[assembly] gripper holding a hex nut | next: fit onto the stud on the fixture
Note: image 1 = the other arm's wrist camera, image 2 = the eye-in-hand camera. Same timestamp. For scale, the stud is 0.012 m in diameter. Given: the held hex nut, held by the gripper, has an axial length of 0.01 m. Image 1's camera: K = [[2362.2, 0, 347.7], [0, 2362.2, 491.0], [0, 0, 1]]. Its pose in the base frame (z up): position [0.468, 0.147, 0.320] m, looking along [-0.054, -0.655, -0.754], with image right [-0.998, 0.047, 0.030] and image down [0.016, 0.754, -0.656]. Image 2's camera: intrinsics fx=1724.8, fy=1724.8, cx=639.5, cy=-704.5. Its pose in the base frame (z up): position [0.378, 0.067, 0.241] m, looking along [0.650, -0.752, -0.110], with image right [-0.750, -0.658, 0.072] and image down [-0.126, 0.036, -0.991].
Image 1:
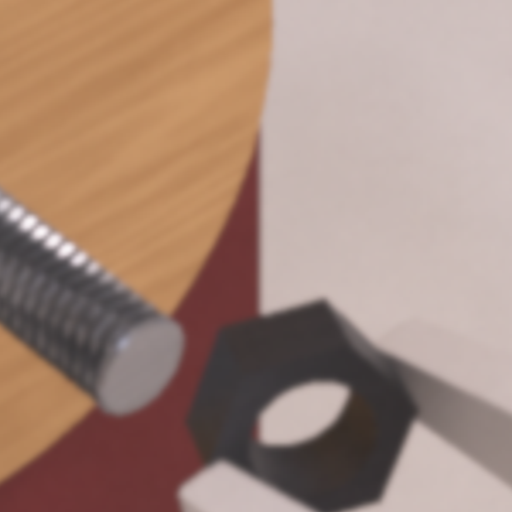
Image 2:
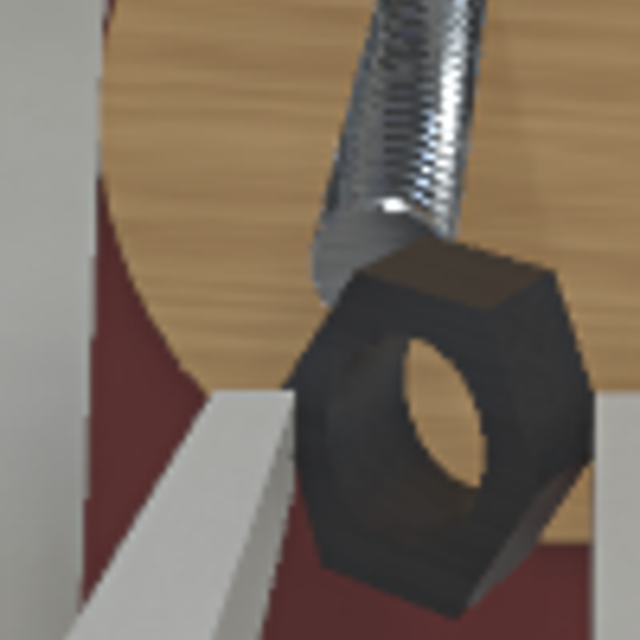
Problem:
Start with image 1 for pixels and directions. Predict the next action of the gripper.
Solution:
Swing the hex nut's back end 15° up in the image and 30° farther from the camera, pivoting on its leading end. Move the hex nut 7 mm down in the image and 5 mm closer to the camera. Then guide it straight on.
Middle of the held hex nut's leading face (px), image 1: [288, 389]
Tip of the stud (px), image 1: [142, 368]
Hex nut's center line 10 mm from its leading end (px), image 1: [313, 439]
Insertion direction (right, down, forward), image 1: [-0.71, -0.55, 0.45]
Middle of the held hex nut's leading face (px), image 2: [478, 388]
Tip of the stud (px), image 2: [379, 268]
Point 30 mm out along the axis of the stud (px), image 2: [318, 580]
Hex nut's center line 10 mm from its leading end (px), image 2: [404, 438]
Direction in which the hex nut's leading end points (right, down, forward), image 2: [0.44, 0.21, 0.88]
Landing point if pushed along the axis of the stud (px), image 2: [489, 279]
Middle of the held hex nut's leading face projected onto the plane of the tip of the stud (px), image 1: [207, 328]
